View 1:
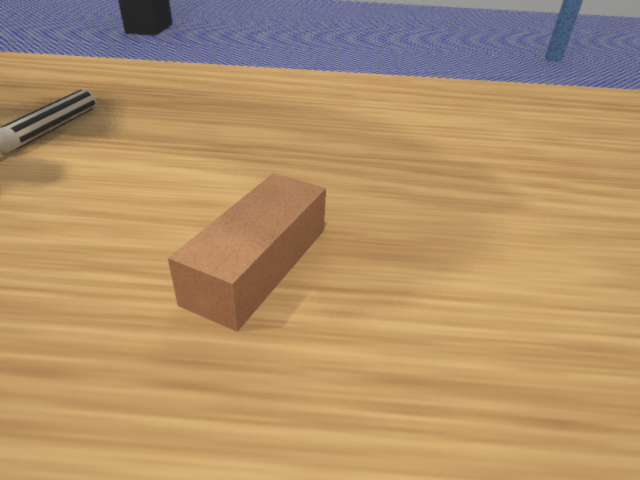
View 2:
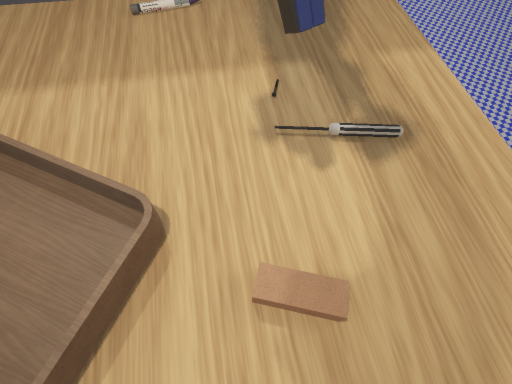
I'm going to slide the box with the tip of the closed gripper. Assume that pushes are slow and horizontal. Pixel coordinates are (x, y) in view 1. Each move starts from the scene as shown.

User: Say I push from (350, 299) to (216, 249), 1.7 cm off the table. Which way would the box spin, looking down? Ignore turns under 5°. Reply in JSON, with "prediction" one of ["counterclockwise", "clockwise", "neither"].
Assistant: {"prediction": "clockwise"}

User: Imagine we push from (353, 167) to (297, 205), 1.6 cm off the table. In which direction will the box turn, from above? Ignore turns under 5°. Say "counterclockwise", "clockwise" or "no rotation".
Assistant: no rotation

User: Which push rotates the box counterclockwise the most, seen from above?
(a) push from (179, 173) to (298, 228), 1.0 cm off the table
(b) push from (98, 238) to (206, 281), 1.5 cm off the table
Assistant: (b)

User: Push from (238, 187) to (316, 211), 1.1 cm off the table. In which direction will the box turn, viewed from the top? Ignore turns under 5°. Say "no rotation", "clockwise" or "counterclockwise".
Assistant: clockwise

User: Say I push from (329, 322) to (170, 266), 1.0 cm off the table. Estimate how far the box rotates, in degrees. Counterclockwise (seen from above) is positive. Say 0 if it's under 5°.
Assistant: -52

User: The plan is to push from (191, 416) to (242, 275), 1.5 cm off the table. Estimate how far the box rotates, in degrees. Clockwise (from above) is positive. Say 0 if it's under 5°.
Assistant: 0

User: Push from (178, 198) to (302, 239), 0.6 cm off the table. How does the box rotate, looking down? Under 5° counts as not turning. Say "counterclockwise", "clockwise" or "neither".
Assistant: clockwise

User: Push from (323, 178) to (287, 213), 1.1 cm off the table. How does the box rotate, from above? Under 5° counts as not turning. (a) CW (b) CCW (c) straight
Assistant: c

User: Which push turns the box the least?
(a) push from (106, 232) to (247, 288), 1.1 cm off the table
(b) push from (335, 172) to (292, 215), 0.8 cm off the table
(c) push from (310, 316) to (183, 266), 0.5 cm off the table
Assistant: (b)
